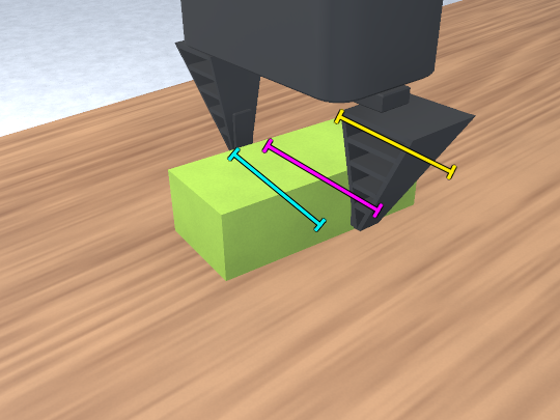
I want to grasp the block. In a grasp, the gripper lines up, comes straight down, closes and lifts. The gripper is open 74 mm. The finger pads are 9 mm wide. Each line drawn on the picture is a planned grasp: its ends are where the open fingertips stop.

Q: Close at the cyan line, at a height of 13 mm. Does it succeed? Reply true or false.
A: true
